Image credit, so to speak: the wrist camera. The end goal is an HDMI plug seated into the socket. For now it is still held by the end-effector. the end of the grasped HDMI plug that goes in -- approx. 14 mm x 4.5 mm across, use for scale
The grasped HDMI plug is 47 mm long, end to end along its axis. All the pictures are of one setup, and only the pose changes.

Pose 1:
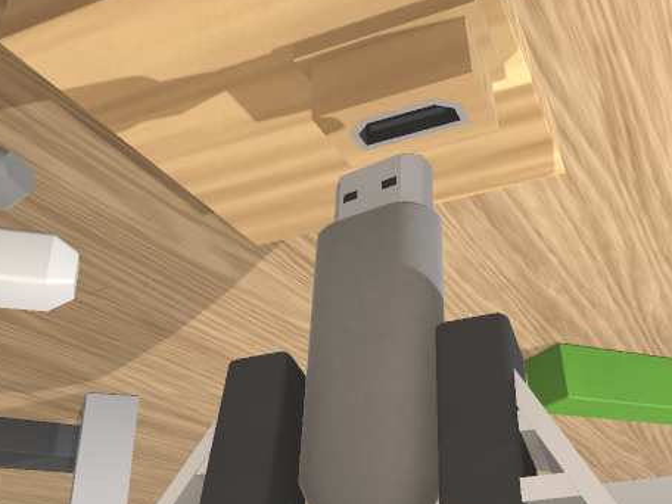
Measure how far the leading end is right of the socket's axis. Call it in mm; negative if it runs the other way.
-4.2
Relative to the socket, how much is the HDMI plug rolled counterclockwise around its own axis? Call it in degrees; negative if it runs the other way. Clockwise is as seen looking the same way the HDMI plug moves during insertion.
+11.5
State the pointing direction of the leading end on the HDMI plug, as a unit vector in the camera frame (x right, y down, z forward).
[0.03, -0.85, 0.53]

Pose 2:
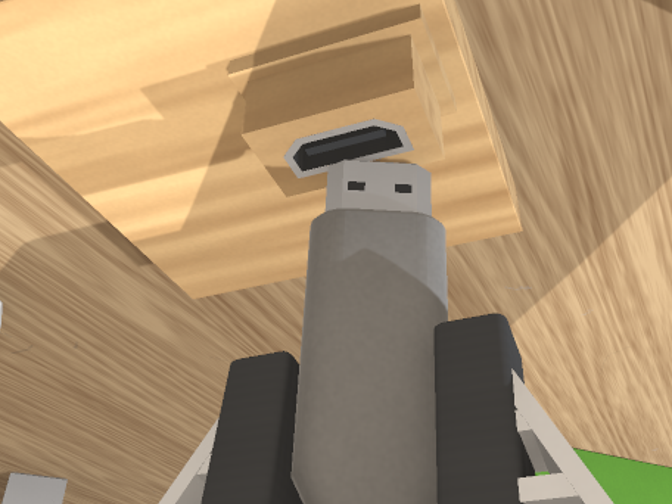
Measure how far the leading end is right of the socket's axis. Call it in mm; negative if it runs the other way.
+4.6
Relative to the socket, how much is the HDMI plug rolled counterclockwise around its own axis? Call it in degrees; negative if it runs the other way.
-23.6
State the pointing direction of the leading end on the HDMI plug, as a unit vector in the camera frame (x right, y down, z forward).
[0.03, -0.85, 0.52]

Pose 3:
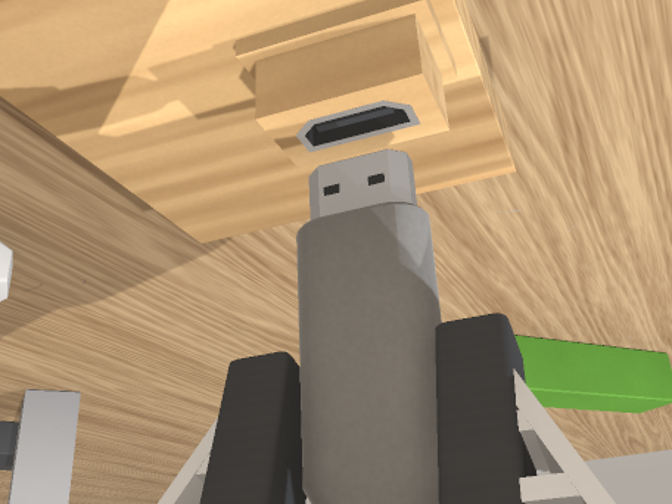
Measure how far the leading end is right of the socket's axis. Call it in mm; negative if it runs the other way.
0.0
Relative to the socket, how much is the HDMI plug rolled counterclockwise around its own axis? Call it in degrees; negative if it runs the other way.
0.0
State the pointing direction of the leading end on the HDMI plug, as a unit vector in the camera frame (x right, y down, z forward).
[-0.07, -0.88, 0.46]

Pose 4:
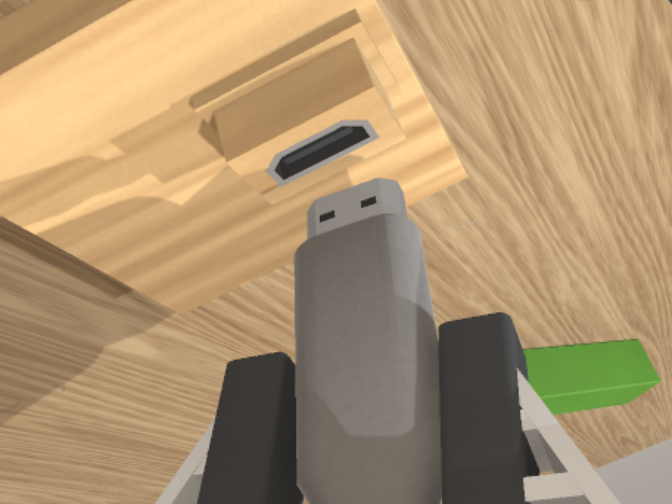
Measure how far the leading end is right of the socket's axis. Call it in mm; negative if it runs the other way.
+2.3
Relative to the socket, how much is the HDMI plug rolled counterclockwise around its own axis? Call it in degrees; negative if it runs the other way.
-1.1
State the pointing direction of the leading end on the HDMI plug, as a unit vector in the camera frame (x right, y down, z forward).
[-0.08, -0.73, 0.68]

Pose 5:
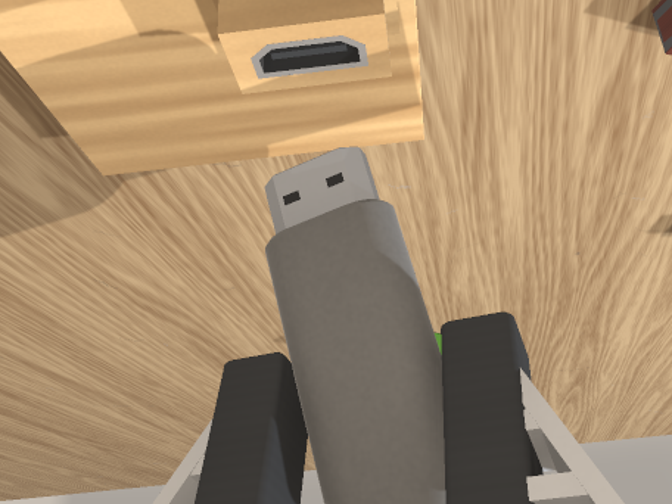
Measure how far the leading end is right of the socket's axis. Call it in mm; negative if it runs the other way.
-0.2
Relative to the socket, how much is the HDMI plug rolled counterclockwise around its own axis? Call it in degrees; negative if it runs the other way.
+13.8
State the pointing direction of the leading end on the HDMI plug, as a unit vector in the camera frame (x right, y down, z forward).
[-0.27, -0.88, 0.40]

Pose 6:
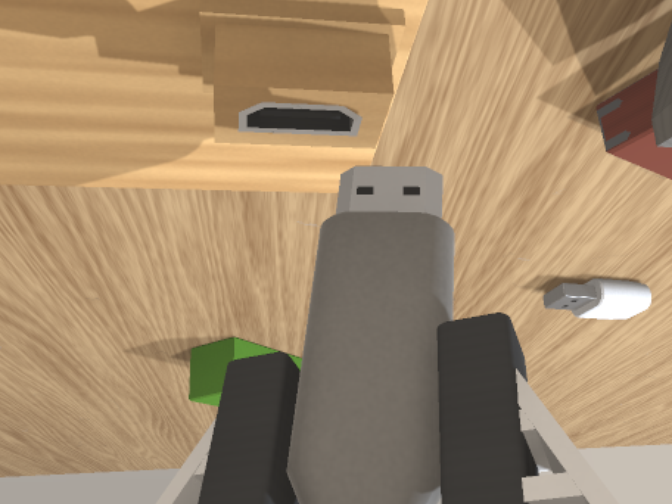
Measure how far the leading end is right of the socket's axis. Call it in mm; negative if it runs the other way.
+12.1
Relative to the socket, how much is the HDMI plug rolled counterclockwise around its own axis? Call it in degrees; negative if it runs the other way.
+15.3
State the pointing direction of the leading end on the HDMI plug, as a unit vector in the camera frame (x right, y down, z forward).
[0.08, -0.83, 0.55]
